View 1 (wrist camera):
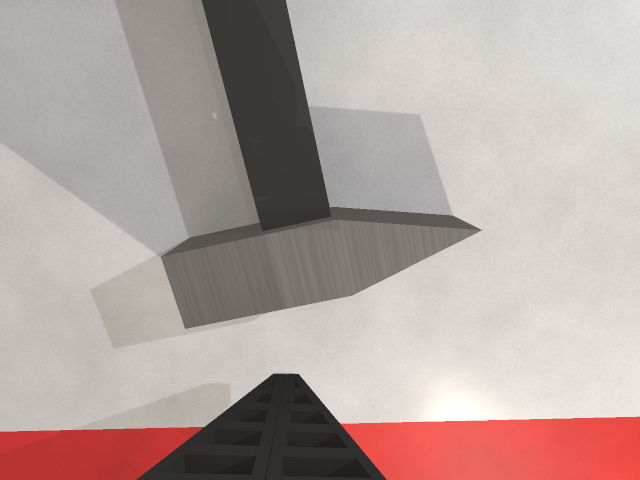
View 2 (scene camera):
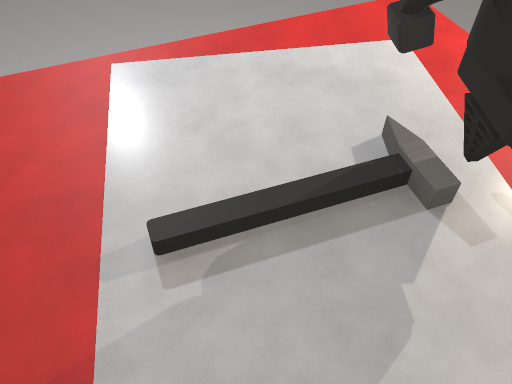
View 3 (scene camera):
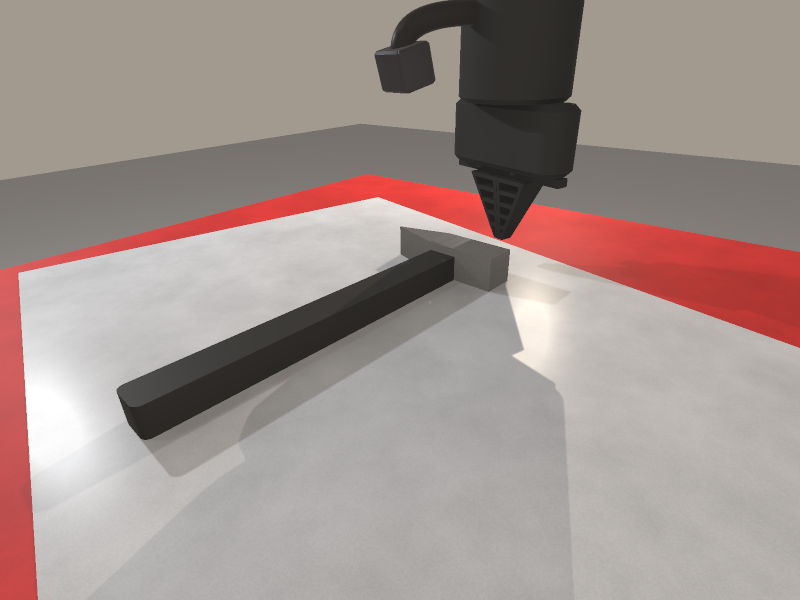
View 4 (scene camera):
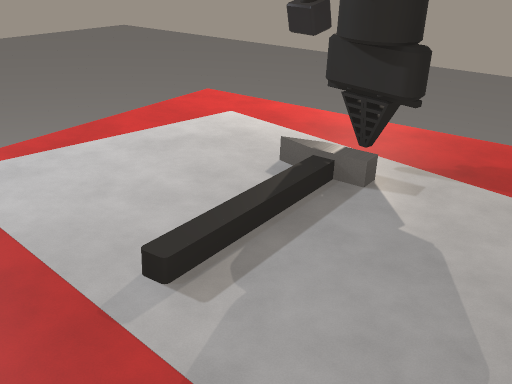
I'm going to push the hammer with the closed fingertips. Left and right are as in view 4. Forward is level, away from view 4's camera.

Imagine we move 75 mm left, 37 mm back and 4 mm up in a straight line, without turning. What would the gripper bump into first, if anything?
The hammer
